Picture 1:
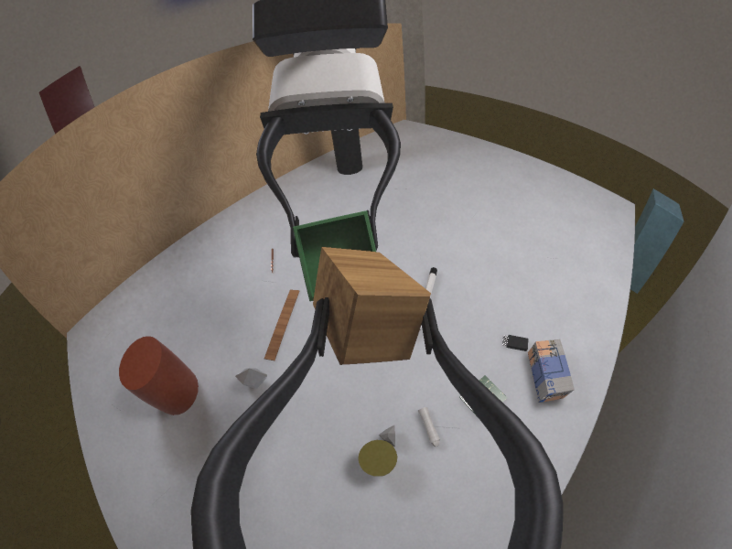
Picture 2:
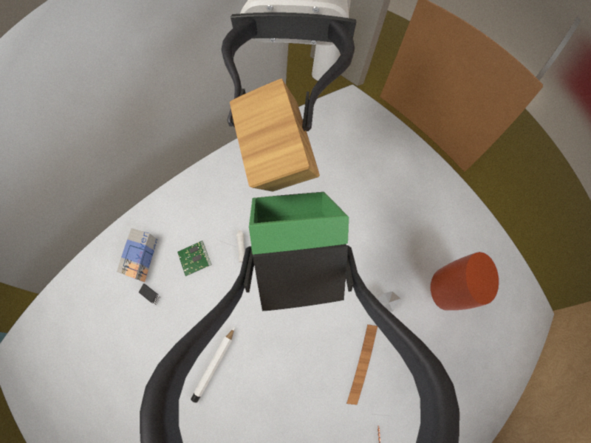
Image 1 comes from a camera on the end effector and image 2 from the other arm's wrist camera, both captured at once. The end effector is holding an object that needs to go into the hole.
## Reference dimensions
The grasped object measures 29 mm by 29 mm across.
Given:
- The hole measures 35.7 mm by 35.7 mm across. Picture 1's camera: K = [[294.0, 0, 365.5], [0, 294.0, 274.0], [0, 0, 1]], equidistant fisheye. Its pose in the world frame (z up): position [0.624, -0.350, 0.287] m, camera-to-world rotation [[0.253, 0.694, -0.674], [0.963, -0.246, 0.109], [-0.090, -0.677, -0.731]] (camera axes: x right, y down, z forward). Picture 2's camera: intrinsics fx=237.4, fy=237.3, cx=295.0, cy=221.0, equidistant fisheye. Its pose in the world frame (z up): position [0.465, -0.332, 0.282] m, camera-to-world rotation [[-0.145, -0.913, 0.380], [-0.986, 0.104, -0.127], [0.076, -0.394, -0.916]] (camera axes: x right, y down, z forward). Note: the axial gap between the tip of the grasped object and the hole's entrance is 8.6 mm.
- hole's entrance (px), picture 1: (338, 255)
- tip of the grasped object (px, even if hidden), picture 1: (345, 277)
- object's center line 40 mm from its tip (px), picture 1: (377, 319)
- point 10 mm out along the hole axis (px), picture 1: (338, 254)
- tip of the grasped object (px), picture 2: (287, 181)
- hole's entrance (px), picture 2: (293, 205)
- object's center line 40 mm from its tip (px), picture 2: (268, 112)
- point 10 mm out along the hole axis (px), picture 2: (292, 184)
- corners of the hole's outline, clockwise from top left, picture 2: (255, 198), (321, 192), (343, 214), (253, 223)
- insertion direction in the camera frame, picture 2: [0.05, 0.93, 0.37]
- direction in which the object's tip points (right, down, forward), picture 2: [0.26, 0.96, -0.02]
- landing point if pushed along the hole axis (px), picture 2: (288, 198)
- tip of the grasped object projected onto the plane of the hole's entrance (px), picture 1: (344, 277)
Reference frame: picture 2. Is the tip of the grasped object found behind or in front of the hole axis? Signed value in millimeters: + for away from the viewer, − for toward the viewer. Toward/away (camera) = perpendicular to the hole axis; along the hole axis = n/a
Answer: +11
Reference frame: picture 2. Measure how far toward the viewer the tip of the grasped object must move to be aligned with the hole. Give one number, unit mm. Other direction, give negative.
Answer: +11
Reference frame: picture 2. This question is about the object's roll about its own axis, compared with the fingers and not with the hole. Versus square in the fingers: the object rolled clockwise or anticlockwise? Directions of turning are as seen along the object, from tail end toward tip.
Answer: clockwise
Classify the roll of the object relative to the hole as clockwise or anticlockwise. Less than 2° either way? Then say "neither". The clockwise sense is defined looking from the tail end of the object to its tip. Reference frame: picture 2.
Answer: clockwise
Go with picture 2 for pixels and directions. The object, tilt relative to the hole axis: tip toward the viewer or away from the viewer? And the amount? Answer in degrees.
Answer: toward, 23°
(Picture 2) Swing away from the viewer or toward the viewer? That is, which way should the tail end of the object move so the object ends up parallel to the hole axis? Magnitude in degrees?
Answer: toward, 23°
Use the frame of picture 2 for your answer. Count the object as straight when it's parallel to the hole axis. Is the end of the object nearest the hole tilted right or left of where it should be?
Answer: right
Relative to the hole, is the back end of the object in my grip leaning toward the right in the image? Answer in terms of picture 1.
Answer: Yes
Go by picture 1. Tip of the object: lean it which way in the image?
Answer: Right
